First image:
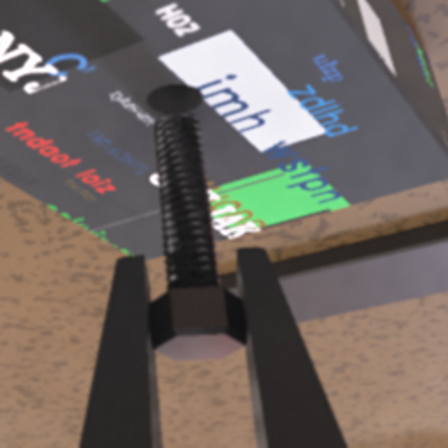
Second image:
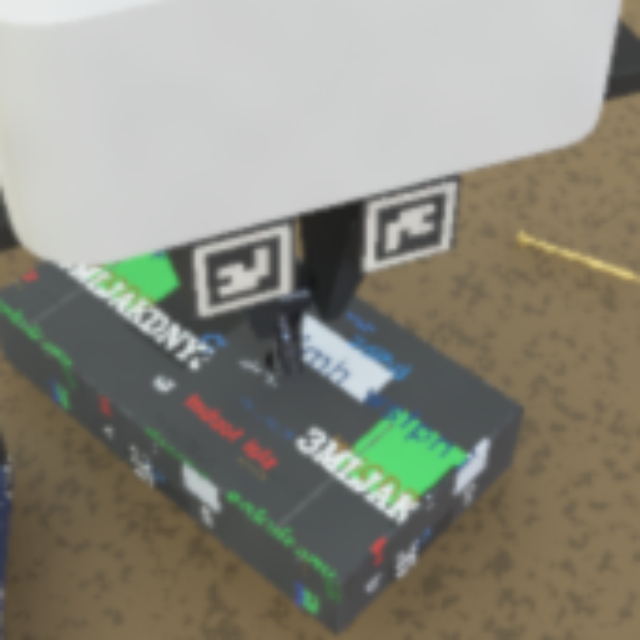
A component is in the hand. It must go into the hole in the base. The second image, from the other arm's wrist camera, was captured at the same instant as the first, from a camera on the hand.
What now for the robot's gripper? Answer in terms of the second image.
Move the component 1.1 mm to the left and 3.3 mm away from the viewer. Then push it straight in.
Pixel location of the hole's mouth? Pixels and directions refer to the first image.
(175, 99)
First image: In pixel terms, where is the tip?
(177, 123)
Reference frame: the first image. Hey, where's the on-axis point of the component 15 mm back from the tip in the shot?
(189, 243)
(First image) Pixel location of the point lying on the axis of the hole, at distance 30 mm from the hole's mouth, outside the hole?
(201, 366)
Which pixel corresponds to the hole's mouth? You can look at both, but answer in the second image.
(283, 360)
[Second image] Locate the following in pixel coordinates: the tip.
(289, 368)
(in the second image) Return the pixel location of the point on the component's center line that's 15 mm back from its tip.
(288, 317)
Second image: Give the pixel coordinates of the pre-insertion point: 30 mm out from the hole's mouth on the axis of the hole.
(280, 253)
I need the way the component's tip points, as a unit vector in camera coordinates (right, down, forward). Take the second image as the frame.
[0.00, 0.67, 0.75]
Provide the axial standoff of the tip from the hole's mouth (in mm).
1.3
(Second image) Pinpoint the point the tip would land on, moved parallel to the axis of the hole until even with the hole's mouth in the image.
(289, 373)
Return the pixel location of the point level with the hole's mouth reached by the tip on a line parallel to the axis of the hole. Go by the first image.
(176, 113)
